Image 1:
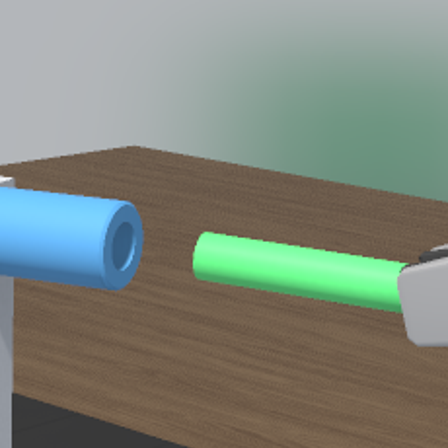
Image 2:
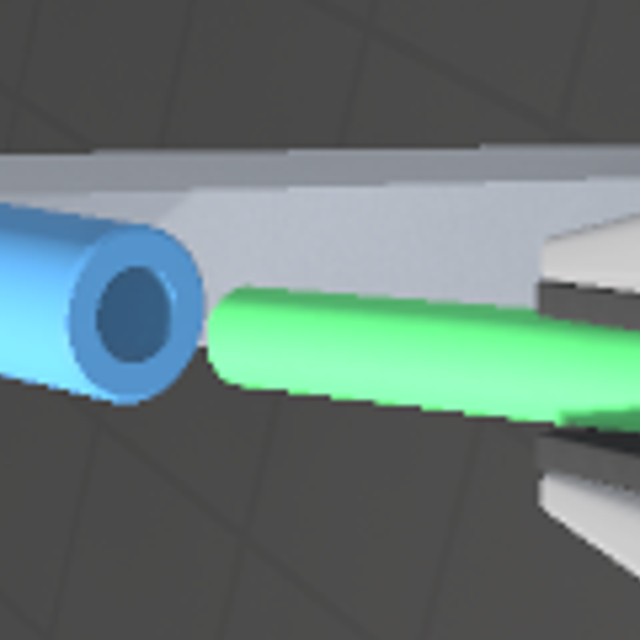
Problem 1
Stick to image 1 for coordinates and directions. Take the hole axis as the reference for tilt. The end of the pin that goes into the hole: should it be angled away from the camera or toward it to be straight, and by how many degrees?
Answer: Away from the camera, 4°
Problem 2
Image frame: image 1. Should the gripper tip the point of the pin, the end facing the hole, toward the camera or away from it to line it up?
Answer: Away from it
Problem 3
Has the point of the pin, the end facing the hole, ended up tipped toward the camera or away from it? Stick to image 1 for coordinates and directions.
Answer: Toward the camera
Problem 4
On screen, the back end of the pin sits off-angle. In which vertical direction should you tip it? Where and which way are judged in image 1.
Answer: Up
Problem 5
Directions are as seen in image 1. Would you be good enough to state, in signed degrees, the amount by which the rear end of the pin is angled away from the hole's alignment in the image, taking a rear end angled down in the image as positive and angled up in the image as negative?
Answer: +2°
